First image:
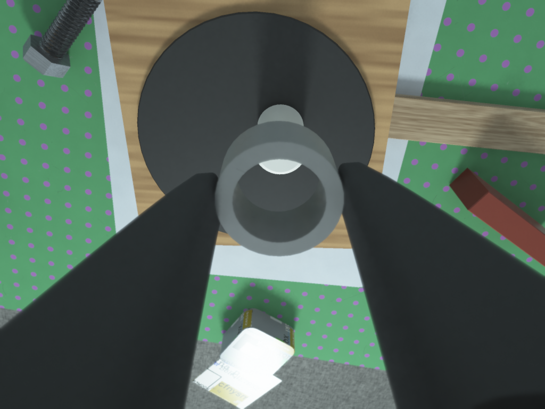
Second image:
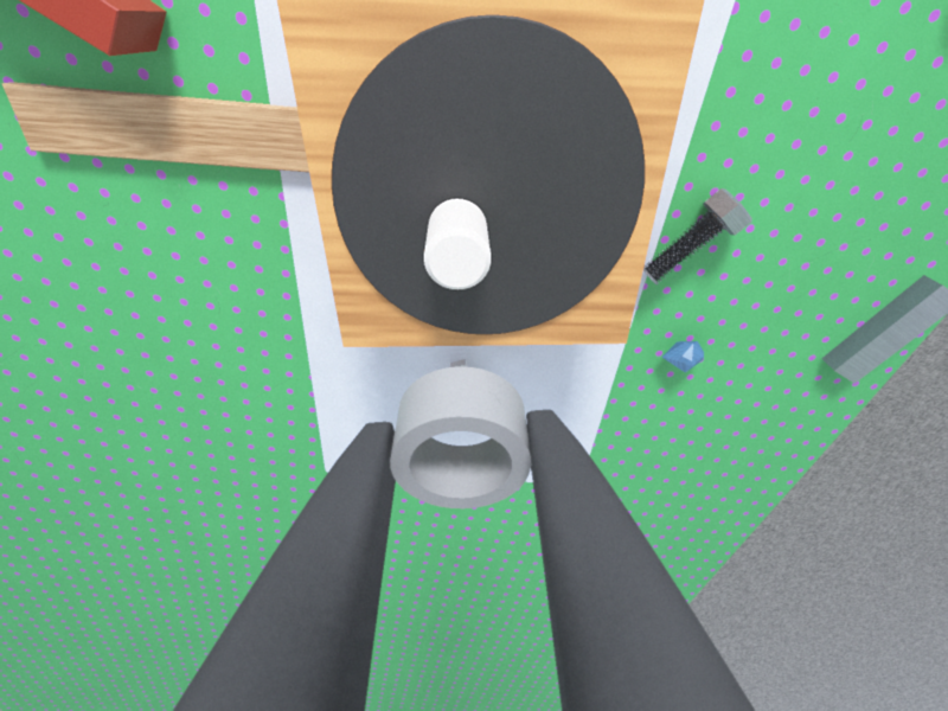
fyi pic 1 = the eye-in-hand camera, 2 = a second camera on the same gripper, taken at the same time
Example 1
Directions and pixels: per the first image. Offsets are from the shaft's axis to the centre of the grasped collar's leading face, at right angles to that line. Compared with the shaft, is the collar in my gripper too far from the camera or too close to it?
It's too close to the camera.
